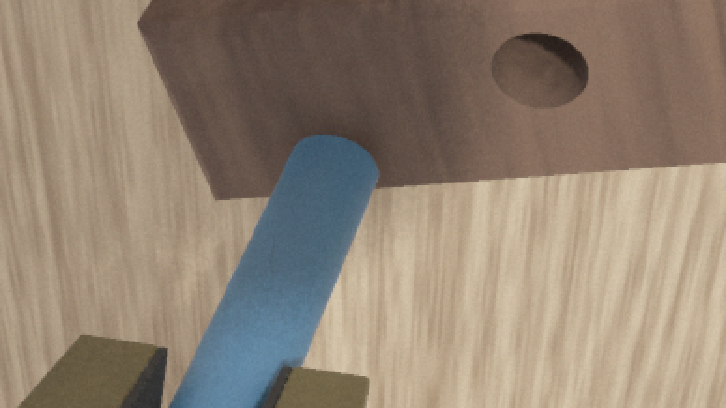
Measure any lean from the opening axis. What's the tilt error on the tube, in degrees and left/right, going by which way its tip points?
3° right
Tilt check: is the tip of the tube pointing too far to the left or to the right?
right
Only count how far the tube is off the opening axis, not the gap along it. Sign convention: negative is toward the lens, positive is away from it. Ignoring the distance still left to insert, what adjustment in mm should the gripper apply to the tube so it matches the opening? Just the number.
-24
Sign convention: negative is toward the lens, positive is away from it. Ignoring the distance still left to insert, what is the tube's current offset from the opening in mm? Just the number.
24
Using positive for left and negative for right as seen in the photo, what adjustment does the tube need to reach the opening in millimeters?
-22 mm
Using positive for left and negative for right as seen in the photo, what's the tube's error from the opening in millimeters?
+22 mm
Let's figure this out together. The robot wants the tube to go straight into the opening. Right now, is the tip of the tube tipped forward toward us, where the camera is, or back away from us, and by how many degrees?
Forward toward us, 4 degrees.
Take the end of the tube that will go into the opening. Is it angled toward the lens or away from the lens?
Toward the lens
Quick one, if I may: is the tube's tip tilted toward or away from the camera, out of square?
Toward
